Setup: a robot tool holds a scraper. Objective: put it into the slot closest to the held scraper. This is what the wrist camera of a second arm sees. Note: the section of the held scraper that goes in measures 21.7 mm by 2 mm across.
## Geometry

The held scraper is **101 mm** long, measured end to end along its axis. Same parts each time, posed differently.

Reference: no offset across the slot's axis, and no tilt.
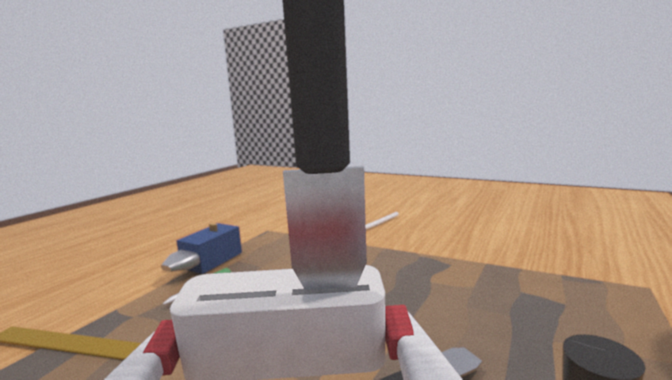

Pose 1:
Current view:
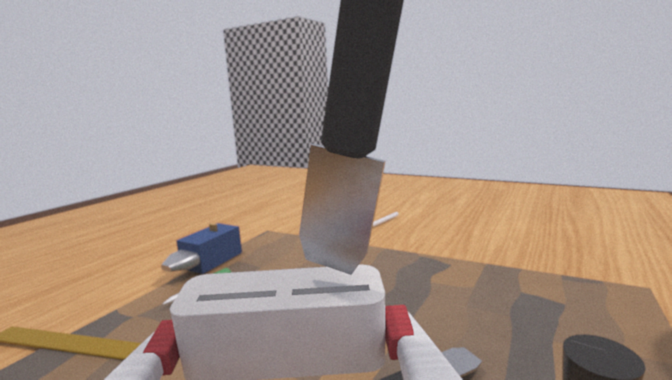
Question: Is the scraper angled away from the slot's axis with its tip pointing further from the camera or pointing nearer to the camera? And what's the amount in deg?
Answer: further, 2°
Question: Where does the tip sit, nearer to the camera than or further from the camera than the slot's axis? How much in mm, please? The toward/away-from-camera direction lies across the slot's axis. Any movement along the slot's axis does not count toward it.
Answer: further, 6 mm
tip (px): x=328, y=266
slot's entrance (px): x=330, y=289
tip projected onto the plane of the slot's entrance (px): x=329, y=280
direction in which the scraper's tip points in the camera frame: [-0.15, 0.93, 0.33]

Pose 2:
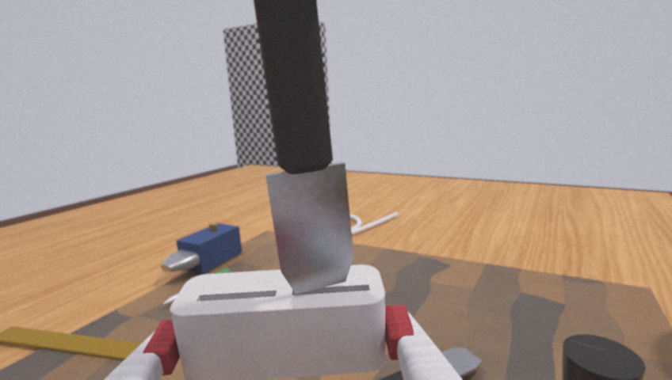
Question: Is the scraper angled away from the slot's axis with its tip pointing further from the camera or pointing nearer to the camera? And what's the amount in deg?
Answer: nearer, 1°
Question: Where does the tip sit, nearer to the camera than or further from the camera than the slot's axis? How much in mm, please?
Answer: 0 mm
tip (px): x=320, y=287
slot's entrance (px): x=330, y=289
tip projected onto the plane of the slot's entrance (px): x=320, y=289
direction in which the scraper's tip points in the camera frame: [0.10, 0.95, 0.29]
